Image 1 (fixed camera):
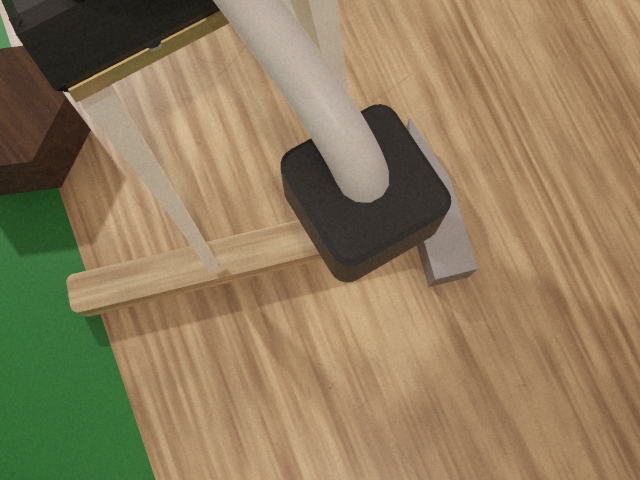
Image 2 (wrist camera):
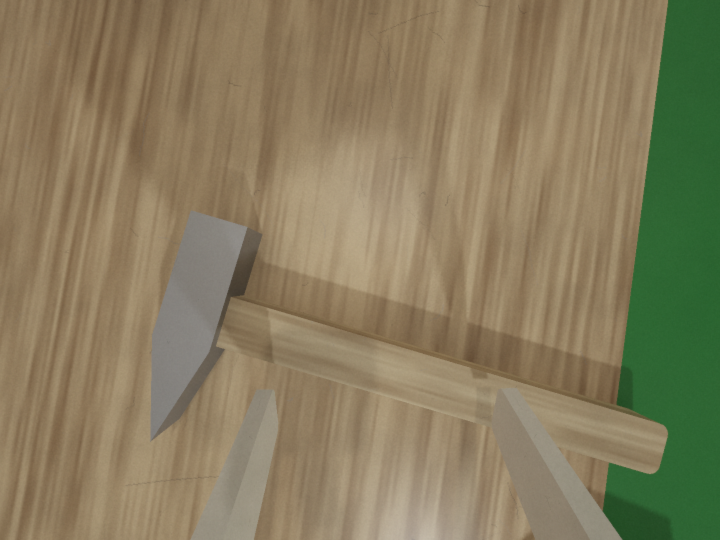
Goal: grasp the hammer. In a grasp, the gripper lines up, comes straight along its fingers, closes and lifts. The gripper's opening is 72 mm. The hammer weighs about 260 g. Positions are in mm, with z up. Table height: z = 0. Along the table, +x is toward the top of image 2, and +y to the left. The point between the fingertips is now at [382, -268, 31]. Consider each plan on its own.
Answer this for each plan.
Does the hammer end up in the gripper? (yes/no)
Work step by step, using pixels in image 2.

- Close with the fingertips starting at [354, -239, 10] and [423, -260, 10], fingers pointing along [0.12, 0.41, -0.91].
Open fingertips: [308, 460] and [361, 281]
Their height above the table: 10 mm
Way in: clear.
The fingers overlap it by 11 mm from their tips.
Width at the pads: 20 mm
Once gripped, the pads press on it head-on.
Weight: about 260 g
Center of mass: [233, 314]
The pads can hold that.
Answer: yes

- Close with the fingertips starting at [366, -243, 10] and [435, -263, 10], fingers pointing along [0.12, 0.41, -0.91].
Open fingertips: [317, 428] and [370, 249]
Their height above the table: 10 mm
Way in: clear.
The fingers overlap it by 10 mm from their tips.
Width at the pads: 20 mm
Once gripped, the pads press on it head-on.
Weight: about 260 g
Center of mass: [233, 314]
The pads can hold that.
Answer: yes
